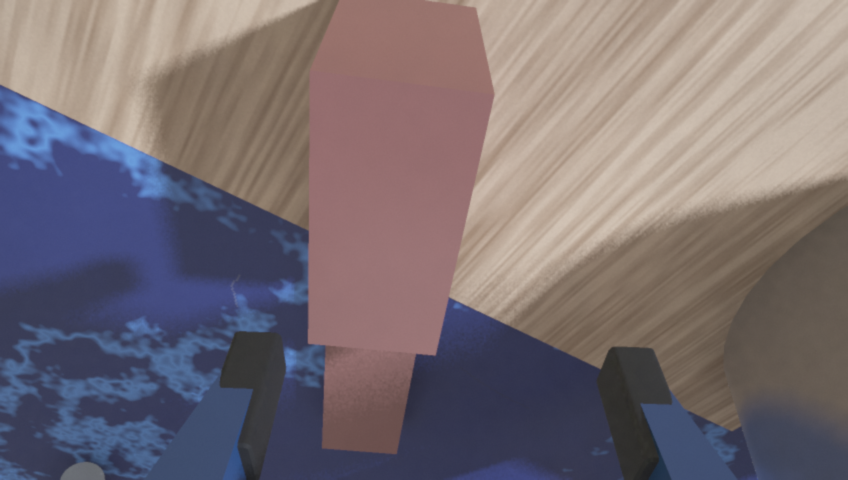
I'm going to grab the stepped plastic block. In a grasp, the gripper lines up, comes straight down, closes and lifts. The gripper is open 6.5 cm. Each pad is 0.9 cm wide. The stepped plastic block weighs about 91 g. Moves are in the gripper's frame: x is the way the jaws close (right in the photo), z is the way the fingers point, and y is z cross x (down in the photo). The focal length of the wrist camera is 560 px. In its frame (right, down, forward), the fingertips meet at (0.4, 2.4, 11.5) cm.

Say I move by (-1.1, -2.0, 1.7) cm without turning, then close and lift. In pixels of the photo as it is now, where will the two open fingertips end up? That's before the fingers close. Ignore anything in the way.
(238, 221) and (554, 235)

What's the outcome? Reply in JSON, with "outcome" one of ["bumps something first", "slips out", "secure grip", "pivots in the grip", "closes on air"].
{"outcome": "secure grip"}

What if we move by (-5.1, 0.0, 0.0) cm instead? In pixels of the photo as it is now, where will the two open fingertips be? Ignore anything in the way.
(27, 341) and (352, 354)
